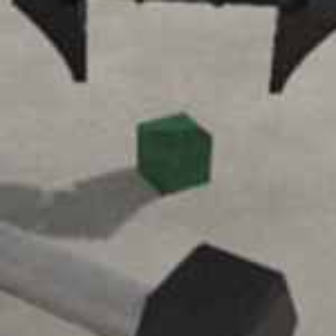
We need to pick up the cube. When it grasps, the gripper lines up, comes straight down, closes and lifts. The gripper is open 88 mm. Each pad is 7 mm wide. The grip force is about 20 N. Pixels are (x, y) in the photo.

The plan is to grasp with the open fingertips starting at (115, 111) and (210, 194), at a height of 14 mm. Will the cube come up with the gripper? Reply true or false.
true
